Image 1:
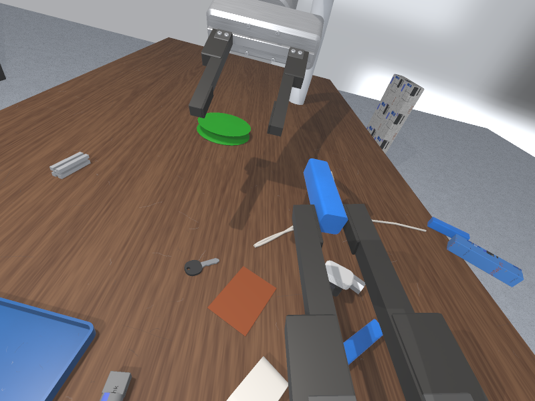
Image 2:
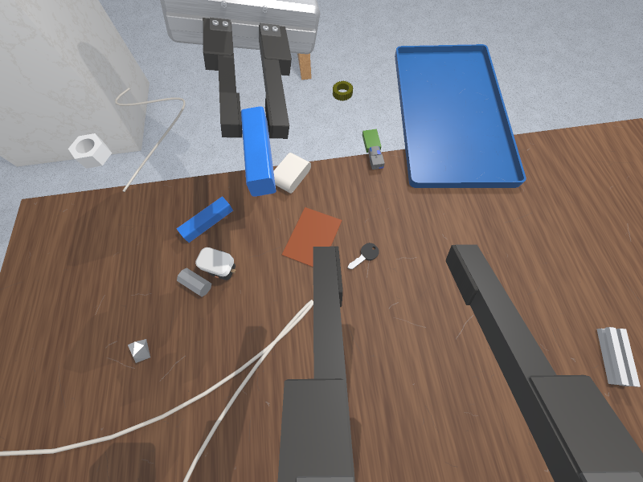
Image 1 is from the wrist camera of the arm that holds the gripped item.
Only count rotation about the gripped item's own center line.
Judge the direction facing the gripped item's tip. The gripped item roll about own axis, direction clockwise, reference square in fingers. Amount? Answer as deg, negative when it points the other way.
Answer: -15
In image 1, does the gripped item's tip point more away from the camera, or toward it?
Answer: away
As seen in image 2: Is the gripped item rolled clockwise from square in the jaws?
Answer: no
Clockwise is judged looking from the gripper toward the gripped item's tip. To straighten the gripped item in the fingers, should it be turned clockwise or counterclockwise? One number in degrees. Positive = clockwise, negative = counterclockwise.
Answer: -15
